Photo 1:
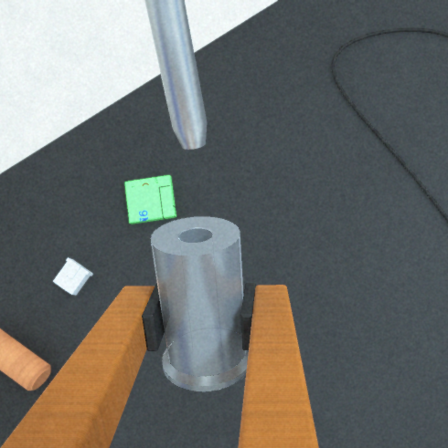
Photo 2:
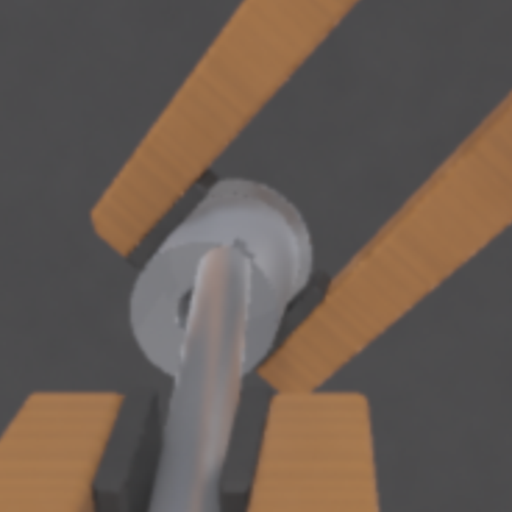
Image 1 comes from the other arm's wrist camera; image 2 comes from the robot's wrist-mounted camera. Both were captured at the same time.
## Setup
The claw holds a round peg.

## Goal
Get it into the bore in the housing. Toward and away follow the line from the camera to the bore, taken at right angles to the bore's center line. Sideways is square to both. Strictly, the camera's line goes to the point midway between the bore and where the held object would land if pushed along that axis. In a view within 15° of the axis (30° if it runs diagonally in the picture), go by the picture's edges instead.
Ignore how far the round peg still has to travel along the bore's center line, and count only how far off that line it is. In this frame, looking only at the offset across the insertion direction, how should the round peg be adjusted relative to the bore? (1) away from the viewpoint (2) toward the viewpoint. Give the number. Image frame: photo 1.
1
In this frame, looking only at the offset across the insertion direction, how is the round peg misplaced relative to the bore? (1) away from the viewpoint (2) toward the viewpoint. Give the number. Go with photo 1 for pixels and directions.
2
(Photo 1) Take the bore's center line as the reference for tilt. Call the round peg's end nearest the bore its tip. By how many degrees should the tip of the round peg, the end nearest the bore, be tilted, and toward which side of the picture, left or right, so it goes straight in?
6° to the left
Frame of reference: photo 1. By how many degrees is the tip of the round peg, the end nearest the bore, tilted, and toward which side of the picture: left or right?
6° to the right
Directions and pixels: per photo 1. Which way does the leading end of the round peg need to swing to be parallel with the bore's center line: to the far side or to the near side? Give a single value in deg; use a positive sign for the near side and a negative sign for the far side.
0
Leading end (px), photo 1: [193, 145]
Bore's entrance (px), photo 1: [195, 234]
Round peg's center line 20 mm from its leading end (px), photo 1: [166, 9]
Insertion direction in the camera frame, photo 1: [0.01, 0.86, 0.50]
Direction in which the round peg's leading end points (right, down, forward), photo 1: [0.11, 0.85, 0.52]
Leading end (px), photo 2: [226, 262]
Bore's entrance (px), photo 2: [204, 313]
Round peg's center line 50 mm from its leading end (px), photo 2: [199, 443]
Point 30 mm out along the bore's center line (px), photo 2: [162, 389]
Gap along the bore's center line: 22.2 mm
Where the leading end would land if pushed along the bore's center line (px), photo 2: [250, 219]
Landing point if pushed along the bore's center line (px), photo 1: [205, 265]
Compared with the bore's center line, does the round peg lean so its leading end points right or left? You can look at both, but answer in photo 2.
Left
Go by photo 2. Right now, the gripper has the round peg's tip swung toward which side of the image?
Left
